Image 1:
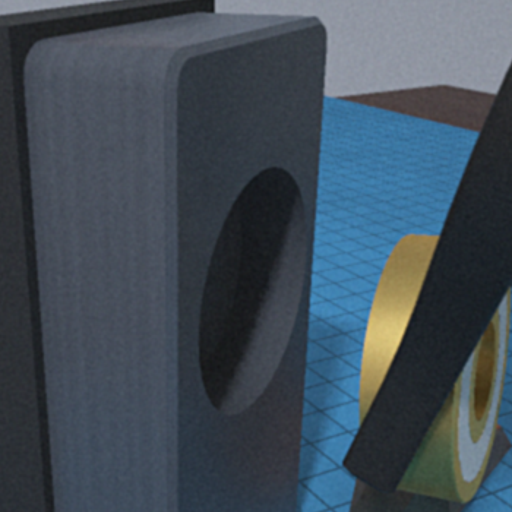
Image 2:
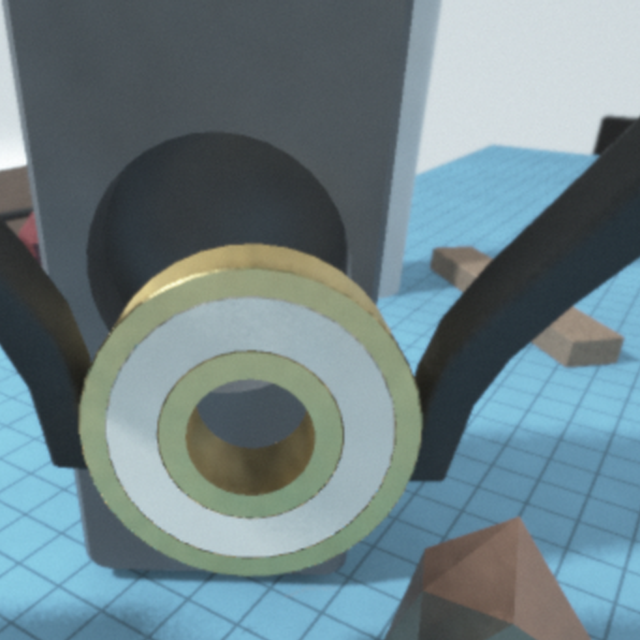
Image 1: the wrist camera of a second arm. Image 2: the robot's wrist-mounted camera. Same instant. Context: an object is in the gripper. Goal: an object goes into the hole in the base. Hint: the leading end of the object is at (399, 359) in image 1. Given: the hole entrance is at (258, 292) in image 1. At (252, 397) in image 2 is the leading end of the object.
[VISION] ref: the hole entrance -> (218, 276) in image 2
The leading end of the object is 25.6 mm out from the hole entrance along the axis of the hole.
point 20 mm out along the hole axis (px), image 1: (362, 314)
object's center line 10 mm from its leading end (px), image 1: (456, 367)
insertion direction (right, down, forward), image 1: [-0.84, -0.20, 0.50]
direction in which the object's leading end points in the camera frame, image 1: [-0.84, -0.11, 0.53]
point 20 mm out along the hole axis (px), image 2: (209, 318)
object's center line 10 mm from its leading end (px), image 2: (250, 424)
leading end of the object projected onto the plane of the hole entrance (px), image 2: (255, 332)
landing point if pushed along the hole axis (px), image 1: (270, 330)

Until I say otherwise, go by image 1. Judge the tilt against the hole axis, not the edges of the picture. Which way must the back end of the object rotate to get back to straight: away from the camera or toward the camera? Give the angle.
Away from the camera, 2°

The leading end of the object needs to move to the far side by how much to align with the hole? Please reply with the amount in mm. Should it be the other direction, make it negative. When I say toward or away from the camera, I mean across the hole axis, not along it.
-10.7

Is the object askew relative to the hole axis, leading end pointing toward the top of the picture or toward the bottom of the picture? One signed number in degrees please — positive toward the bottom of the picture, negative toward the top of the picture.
5

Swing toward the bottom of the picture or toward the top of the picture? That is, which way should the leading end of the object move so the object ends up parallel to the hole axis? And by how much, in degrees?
5° up

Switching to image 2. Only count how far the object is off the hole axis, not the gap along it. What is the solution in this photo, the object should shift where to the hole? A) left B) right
A

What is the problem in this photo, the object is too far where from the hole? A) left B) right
B
